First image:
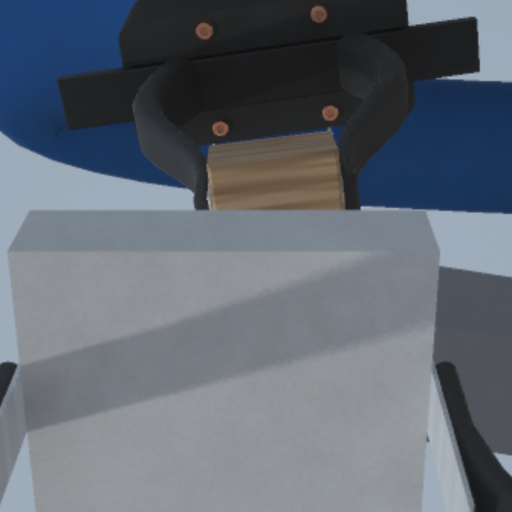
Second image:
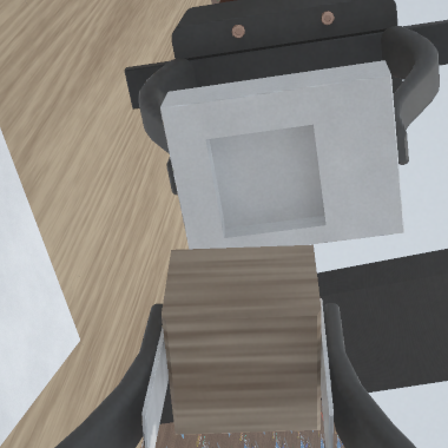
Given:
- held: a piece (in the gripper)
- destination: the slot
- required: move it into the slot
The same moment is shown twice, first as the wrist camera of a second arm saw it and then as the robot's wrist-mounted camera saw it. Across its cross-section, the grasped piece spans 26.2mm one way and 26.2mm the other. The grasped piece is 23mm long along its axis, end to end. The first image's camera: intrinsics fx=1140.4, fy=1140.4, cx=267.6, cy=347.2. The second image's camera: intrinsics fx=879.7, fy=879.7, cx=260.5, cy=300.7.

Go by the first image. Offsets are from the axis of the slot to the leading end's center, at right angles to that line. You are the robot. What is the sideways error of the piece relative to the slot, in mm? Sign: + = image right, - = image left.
+3 mm
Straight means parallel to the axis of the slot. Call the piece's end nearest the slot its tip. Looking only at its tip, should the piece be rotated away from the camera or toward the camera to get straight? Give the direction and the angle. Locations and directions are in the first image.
Away from the camera, 6°
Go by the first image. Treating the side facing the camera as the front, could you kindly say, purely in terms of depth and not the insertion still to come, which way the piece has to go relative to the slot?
Toward the front
